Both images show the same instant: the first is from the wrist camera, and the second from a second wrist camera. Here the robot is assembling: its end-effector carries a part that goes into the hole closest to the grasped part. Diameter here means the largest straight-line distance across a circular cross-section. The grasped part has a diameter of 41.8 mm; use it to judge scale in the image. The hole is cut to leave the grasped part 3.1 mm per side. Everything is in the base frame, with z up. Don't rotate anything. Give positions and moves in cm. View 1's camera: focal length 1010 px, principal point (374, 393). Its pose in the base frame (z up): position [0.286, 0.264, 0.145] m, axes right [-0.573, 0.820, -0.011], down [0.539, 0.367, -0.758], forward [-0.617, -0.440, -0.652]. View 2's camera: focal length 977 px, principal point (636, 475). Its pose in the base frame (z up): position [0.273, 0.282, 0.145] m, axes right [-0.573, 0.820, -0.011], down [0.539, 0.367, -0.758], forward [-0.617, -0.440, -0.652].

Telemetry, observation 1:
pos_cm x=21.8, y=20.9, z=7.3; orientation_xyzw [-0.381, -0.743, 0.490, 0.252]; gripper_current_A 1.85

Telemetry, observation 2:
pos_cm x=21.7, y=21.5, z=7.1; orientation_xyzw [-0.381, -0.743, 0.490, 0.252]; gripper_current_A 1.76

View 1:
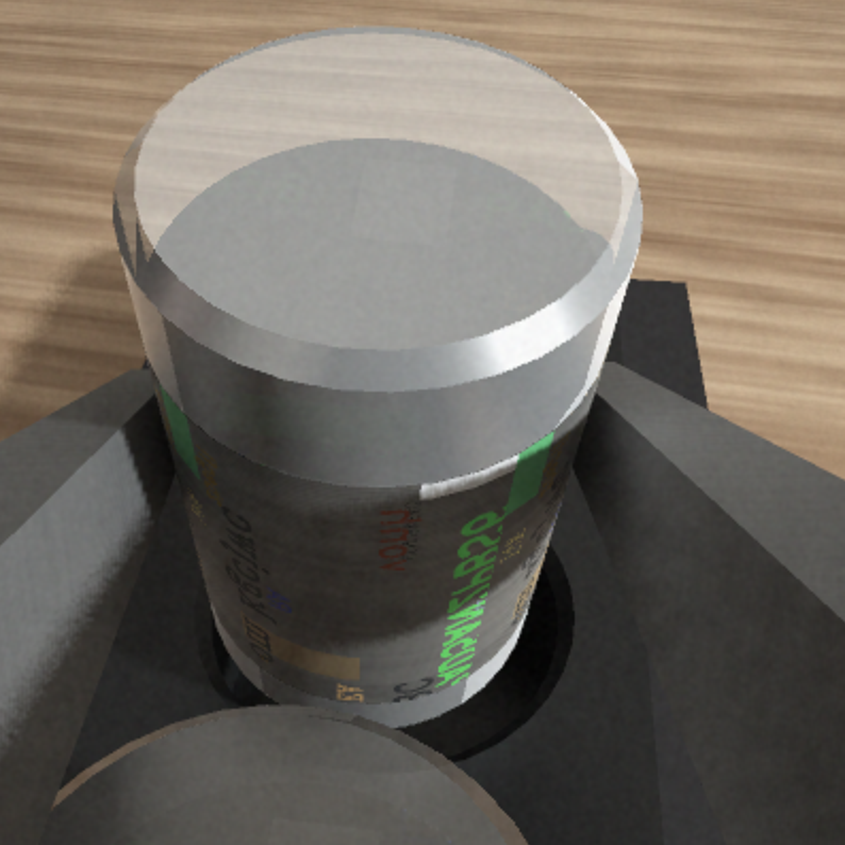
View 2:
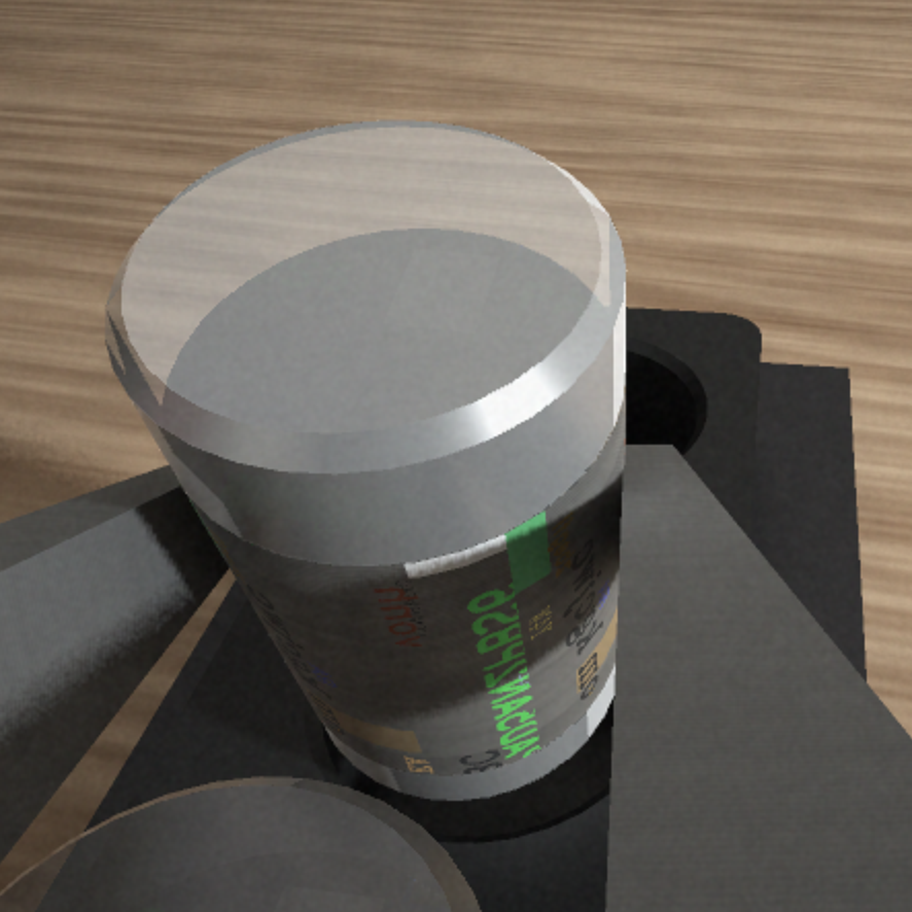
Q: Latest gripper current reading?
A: 1.76 A
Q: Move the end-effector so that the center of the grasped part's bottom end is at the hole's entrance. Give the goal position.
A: x=21.5, y=21.6, z=6.5
